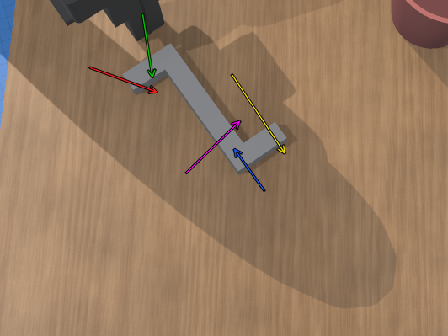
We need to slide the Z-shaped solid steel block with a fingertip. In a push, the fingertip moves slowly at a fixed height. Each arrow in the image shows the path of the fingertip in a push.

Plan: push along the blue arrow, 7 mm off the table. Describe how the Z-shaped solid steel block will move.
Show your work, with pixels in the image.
The push goes from (264, 190) to (234, 149).
In the image, it goes mostly up.
The center of mass is at (204, 108).
The push's line passes through the center of mass.
Pushing up, through the center of mass, slides it with almost no turn.
Answer: It slides along with almost no turn.
